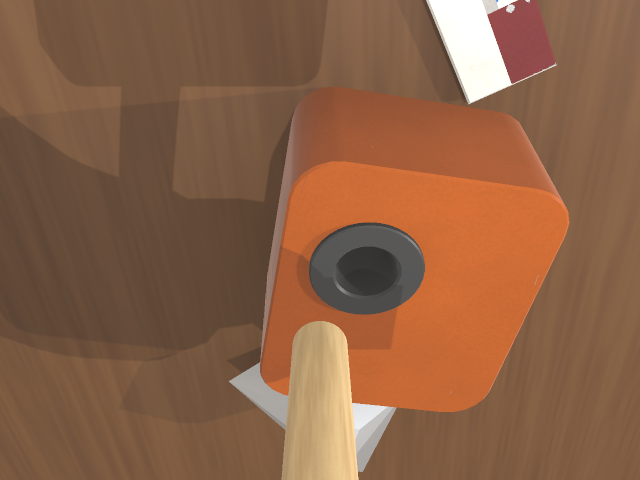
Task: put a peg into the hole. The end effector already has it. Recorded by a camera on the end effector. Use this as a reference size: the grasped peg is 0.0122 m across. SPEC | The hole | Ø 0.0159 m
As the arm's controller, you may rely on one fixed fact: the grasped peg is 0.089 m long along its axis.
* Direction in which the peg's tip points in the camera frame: [0.00, -0.33, 0.94]
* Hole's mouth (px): (366, 273)
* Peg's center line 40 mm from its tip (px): (319, 455)
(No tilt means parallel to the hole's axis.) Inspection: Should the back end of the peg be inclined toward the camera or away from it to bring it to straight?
The back end should be inclined 18° away from the camera.
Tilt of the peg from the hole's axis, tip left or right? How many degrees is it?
Left, 1°
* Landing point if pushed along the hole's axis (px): (319, 282)
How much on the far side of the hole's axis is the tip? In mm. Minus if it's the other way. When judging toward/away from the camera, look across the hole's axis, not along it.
1.9
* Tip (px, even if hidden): (319, 342)
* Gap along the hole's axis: 20.8 mm
